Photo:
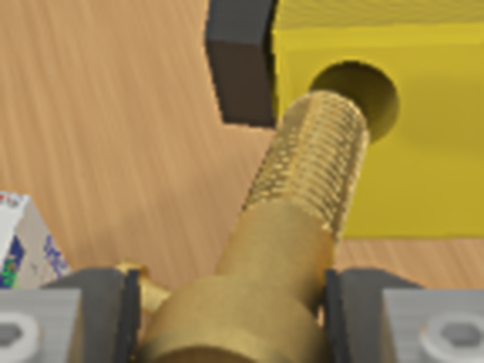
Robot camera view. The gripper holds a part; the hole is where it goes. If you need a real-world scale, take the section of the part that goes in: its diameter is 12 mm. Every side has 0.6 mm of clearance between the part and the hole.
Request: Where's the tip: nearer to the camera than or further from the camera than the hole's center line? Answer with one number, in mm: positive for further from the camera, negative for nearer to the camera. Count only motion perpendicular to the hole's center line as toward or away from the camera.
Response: -0.3

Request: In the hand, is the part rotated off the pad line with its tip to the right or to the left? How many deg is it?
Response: 14° right

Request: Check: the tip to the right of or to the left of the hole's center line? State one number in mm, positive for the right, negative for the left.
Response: -3.6

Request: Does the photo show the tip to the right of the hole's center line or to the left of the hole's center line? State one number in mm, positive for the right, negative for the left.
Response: -3.6

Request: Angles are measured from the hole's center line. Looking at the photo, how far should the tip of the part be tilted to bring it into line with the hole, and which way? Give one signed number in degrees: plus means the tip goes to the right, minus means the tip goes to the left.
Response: -7°

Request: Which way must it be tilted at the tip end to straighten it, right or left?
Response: left

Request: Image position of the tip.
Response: (325, 130)

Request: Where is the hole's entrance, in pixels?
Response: (352, 104)

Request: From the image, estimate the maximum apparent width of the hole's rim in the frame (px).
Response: 94

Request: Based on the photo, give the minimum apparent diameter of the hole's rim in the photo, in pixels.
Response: 86

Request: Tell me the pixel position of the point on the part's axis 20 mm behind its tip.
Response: (297, 208)

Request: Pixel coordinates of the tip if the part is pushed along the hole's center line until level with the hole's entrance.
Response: (327, 100)
